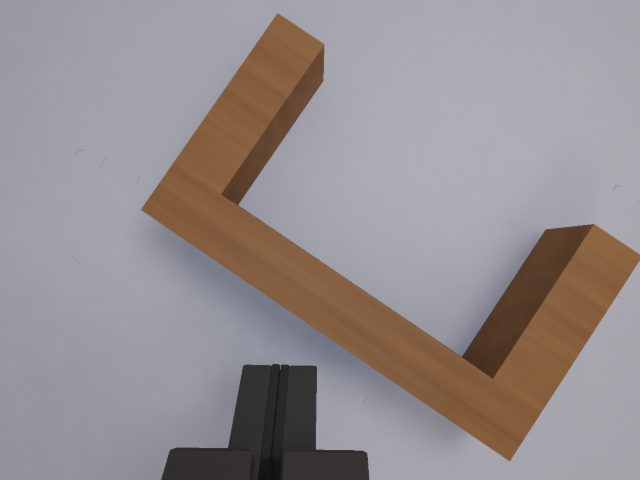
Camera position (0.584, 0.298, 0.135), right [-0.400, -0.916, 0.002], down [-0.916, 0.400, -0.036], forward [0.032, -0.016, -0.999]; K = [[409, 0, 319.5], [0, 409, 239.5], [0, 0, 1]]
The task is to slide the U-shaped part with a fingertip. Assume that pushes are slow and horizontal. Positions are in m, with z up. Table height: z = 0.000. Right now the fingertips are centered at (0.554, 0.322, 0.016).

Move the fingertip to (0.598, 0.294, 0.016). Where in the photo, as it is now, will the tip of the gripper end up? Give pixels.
(310, 207)

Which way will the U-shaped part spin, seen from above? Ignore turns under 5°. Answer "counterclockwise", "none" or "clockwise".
clockwise

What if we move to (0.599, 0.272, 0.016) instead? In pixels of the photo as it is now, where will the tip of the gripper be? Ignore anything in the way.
(377, 171)

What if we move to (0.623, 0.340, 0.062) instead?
(14, 150)
